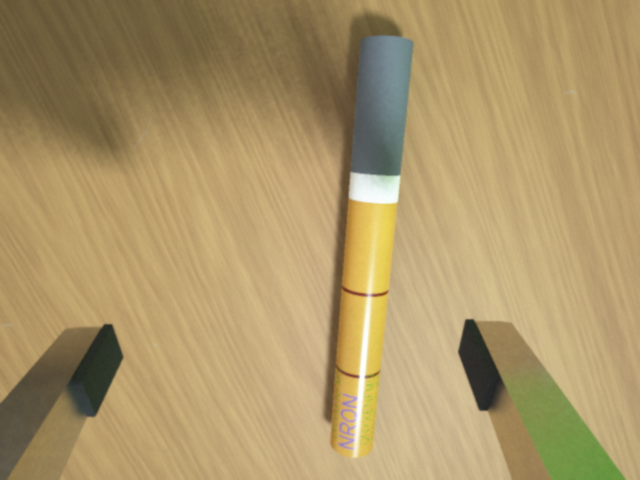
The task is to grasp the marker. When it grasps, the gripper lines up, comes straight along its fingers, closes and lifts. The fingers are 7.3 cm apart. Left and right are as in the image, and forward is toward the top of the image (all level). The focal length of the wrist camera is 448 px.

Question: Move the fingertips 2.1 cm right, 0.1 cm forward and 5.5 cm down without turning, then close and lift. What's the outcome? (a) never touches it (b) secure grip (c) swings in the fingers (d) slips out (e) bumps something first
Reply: b

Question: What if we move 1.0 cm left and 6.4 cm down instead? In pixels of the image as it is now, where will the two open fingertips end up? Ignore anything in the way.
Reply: [169, 261] and [376, 258]

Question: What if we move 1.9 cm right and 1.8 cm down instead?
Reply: [224, 308] and [511, 304]
